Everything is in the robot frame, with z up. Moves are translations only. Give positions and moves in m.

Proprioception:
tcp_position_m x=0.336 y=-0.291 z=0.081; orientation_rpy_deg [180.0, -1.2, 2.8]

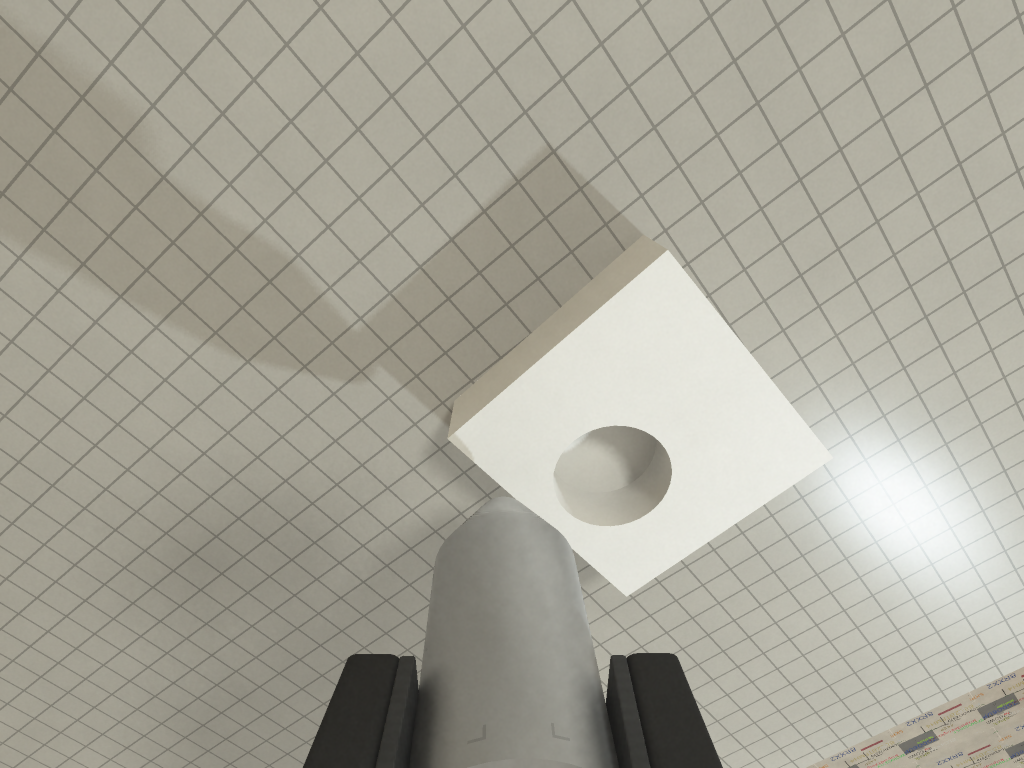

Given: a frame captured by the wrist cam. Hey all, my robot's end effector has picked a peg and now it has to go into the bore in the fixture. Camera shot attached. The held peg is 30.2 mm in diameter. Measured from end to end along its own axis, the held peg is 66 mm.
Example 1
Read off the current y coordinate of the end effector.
-0.291 m

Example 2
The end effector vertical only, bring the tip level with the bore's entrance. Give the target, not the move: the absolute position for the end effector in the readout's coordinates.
x=0.336 y=-0.291 z=0.070
